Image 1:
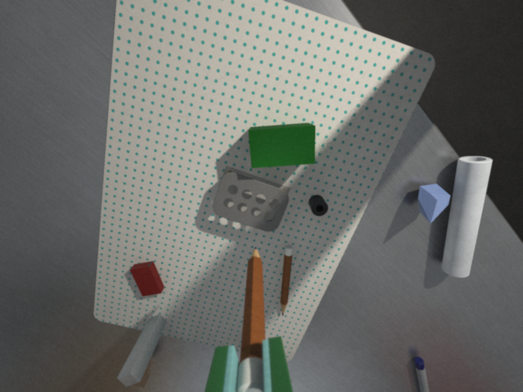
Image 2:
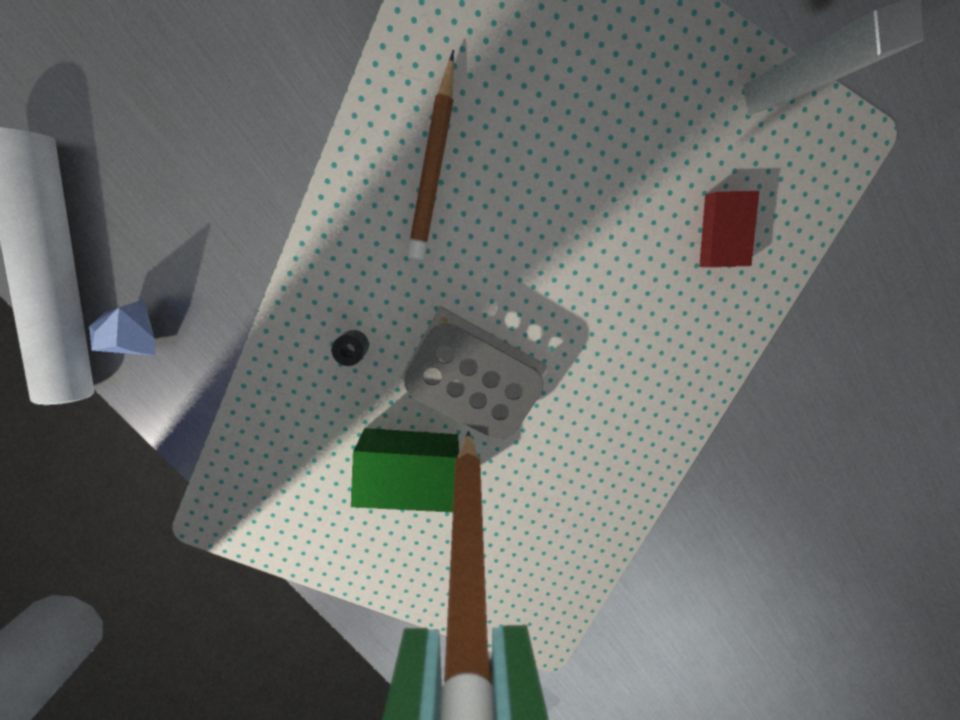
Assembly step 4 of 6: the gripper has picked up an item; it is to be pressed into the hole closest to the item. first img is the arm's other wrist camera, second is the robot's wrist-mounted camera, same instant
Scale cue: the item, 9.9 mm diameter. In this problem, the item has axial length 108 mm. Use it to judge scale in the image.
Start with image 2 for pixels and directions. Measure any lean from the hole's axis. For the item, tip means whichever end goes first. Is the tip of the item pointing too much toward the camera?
Yes
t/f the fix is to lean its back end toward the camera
true
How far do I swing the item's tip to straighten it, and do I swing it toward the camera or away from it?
3°, away from the camera
